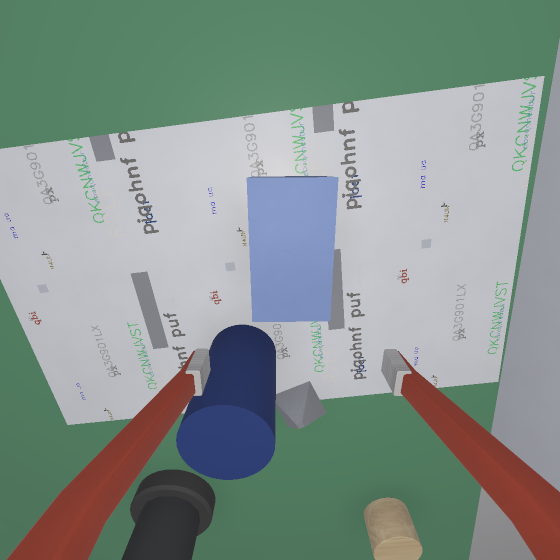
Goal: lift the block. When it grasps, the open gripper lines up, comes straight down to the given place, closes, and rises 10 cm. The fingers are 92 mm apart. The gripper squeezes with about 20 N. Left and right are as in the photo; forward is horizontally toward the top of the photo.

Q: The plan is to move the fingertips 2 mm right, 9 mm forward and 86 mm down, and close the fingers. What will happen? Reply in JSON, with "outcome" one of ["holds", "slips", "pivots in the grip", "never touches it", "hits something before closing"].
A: {"outcome": "holds"}
